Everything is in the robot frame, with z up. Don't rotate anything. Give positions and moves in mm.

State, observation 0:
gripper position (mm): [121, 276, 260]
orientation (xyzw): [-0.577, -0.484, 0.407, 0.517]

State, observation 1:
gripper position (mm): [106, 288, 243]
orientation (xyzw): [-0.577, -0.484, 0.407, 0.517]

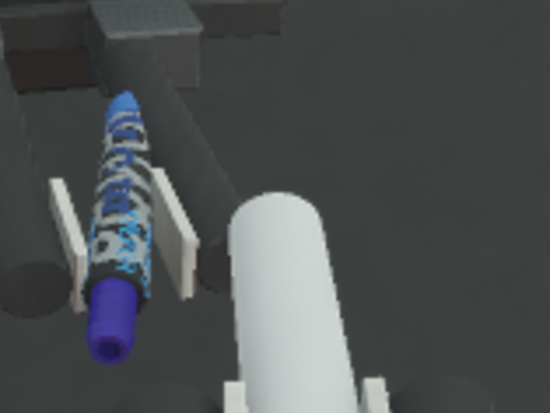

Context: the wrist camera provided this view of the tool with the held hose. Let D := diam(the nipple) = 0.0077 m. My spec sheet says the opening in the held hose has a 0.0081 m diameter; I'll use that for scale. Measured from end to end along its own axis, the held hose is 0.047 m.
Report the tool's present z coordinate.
243
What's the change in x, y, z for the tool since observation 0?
[-15, 12, -17]
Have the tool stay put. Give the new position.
[106, 288, 243]
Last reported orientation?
[-0.577, -0.484, 0.407, 0.517]
